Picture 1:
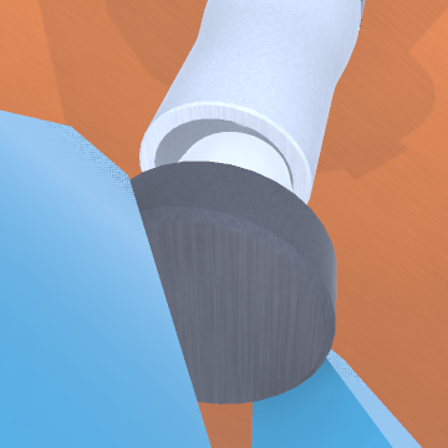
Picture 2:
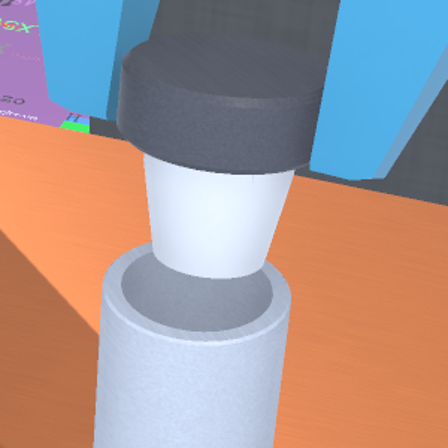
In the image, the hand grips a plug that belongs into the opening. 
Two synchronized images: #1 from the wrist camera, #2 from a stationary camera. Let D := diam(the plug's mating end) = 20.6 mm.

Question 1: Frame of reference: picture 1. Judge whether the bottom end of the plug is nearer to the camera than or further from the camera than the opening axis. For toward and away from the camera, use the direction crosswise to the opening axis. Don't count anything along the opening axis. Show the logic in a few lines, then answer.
Picture 1: leading end at (233, 180), opening at (221, 177)
Picture 2: leading end at (208, 254), opening at (197, 287)
Let g be the gap along the axis, d the offset away from picture 1's camera, and s the offset to the right in picture 1
s ≈ 1.8 mm
In picture 1 it looks -0.2 mm out along the axis: 0.68 g + 0.73 d - 0.01 s = -0.2
In picture 2 it looks 4.7 mm out along the axis: 0.83 g - 0.55 d + 0.09 s = 4.7
Solving: g = 3.3 mm, d = -3.3 mm
Answer: nearer
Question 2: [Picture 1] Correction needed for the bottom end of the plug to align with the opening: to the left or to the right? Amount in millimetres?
left, 1.8 mm
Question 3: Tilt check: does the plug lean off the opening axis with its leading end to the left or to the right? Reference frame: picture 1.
left
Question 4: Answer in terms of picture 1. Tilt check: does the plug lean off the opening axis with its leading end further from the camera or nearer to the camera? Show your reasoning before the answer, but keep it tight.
Leading end at (233, 180)
20 mm back along its center line: (208, 273)
If it were straight, that would be at (195, 286)
The difference has a component of 15.4 px nearer to the camera
At about 5.22 px/mm, that's 15.4 / 5.22 = 3.0 mm
Its tail end leans asin(3.0 / 20) = 9° that way, so its leading end points further from the camera
Answer: further
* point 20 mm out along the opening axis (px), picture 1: (183, 277)
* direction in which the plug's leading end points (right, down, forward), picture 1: [0.24, -0.57, 0.79]
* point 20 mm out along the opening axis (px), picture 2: (208, 162)
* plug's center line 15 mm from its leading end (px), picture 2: (220, 154)
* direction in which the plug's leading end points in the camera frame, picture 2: [-0.10, 0.91, 0.39]
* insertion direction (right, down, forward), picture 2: [-0.07, 0.85, 0.53]
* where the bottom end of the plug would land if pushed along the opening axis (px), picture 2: (207, 273)
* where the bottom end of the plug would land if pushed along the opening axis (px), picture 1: (239, 165)
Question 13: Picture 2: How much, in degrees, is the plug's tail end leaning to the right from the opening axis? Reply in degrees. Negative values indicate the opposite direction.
+1
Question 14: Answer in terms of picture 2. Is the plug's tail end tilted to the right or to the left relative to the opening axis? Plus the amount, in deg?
right, 1°
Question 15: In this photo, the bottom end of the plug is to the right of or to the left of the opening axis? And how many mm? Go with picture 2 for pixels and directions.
right, 1.2 mm
